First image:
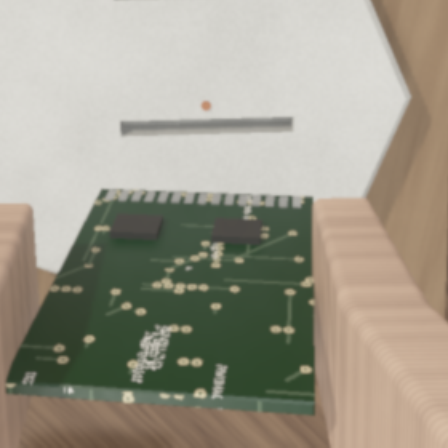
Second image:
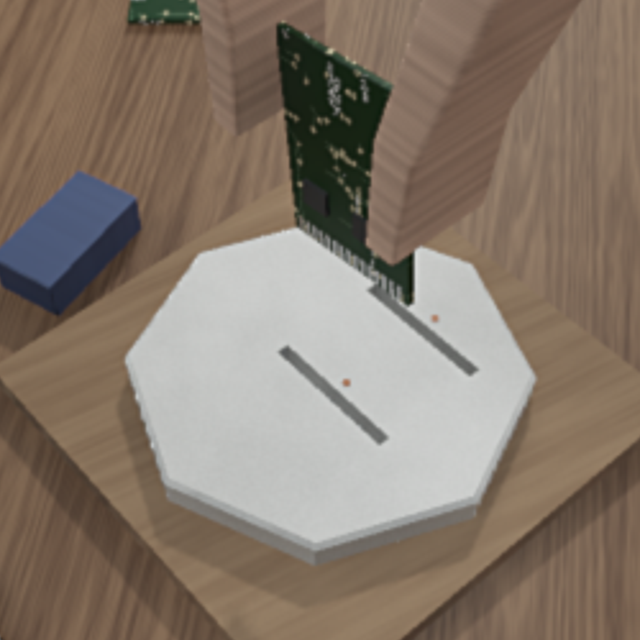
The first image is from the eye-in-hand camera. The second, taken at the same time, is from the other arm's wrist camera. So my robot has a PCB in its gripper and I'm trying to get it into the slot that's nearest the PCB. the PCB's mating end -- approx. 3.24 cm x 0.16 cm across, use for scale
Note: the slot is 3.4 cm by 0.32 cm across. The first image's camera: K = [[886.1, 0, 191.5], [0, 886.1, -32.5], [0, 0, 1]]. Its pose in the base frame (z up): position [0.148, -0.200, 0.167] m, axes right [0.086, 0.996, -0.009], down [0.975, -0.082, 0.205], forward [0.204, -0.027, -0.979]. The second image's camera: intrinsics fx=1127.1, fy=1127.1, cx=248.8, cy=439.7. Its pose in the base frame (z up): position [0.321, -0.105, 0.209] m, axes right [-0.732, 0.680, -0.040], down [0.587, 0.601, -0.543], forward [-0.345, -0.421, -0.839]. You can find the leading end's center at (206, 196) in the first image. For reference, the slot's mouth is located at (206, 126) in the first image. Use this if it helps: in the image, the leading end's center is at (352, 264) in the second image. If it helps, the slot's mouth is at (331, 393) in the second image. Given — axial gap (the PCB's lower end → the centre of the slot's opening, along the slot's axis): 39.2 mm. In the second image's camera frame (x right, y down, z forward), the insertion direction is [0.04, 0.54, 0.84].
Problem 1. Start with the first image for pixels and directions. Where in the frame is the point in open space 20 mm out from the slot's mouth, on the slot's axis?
(207, 170)
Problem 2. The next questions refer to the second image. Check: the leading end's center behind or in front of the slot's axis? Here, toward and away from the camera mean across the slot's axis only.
behind
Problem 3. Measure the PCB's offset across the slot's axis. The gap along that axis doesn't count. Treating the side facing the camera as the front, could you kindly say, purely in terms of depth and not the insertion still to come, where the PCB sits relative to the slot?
Behind it
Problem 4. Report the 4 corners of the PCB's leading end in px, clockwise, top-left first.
(296, 227), (302, 223), (414, 303), (407, 308)
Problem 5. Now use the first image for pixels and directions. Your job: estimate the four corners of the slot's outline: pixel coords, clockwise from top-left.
(119, 121), (293, 116), (293, 132), (120, 136)
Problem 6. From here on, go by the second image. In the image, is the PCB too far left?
No
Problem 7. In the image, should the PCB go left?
Yes
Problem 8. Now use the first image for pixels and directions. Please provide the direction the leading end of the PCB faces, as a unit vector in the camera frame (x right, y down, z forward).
[0.13, -0.20, 0.97]
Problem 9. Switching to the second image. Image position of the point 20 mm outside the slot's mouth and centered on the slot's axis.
(334, 338)
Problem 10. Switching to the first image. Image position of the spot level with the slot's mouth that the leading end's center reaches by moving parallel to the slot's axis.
(204, 104)
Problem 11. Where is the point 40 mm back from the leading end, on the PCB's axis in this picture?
(163, 363)
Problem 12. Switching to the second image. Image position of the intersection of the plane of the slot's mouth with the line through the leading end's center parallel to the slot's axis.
(346, 382)
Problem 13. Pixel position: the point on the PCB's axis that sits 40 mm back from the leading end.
(343, 87)
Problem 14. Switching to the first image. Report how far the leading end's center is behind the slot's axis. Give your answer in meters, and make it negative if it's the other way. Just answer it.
-0.0045
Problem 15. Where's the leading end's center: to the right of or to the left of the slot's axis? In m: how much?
left, 0.0003 m
